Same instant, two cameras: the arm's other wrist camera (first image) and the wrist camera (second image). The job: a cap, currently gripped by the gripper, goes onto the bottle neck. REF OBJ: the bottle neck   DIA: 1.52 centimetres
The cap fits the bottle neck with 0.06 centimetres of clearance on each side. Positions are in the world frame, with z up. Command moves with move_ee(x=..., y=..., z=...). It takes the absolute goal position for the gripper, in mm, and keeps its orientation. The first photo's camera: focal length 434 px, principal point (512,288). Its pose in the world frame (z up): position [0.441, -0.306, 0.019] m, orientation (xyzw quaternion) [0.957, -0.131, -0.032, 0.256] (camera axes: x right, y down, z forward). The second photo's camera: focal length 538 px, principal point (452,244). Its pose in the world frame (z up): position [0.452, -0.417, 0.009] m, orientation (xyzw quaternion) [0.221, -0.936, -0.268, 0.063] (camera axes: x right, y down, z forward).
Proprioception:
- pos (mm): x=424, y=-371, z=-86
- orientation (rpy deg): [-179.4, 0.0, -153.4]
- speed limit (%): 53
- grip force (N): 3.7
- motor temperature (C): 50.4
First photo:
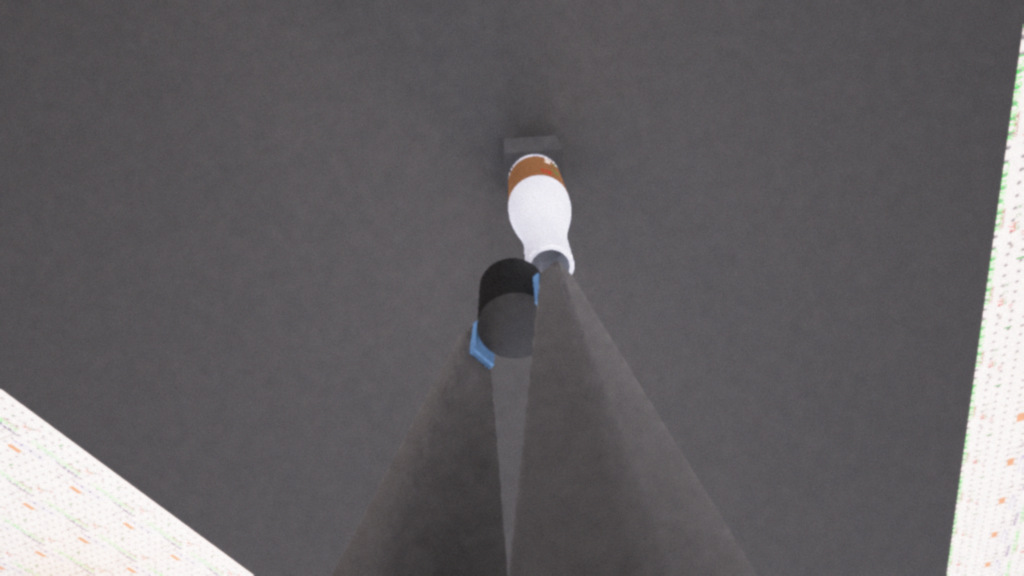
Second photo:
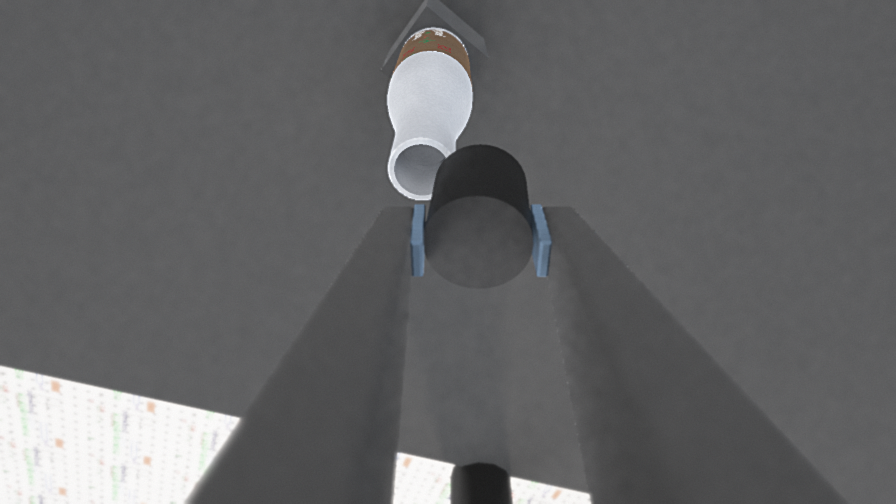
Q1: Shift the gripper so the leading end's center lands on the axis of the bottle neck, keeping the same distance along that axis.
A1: move_ee(x=437, y=-368, z=-86)
